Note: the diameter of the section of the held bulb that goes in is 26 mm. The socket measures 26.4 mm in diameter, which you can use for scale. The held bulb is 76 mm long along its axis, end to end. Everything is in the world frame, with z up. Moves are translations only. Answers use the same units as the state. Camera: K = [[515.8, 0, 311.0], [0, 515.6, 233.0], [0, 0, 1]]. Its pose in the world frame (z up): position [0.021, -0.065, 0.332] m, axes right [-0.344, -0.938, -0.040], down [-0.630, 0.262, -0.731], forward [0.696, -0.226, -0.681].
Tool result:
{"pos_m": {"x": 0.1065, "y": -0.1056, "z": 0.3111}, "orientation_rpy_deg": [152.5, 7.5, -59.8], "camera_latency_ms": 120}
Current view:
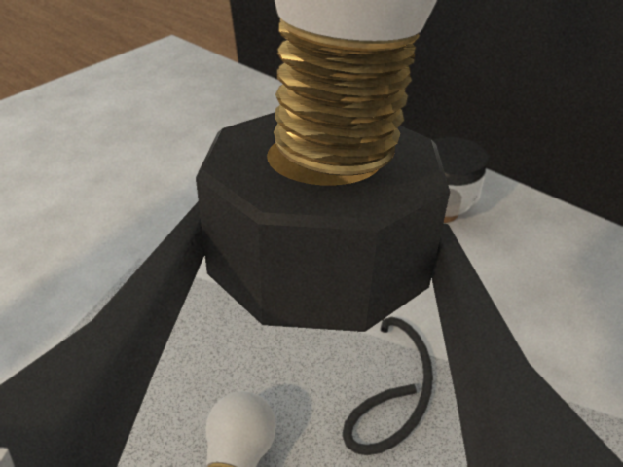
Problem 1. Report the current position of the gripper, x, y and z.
{"x": 0.1065, "y": -0.1056, "z": 0.3111}
